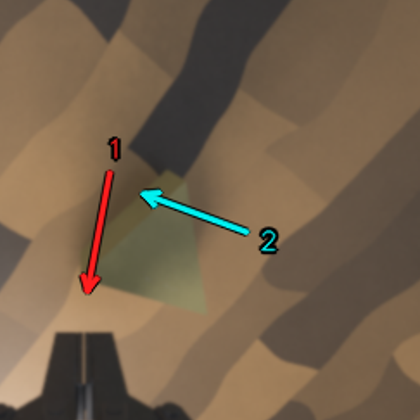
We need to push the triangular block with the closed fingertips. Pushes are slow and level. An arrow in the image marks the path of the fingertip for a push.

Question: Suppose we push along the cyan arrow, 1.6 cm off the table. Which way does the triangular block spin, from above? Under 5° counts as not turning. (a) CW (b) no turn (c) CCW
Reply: c
